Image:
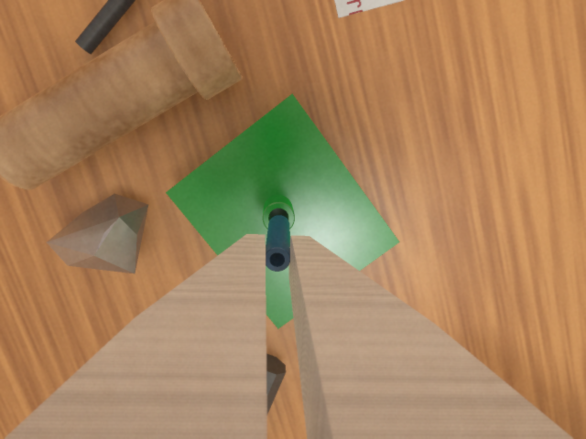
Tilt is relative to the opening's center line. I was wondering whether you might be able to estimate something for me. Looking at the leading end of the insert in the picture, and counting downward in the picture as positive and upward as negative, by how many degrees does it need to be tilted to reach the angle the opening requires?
+6°
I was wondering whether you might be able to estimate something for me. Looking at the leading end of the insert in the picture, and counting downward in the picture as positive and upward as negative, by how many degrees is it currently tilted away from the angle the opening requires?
-6°
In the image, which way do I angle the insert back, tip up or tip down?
Tip down
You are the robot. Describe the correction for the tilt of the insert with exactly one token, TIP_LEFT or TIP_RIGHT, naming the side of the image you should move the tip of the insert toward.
TIP_LEFT
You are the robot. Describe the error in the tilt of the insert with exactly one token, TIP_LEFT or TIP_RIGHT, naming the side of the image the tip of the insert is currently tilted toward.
TIP_RIGHT
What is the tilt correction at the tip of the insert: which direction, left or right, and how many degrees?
Left, 2°
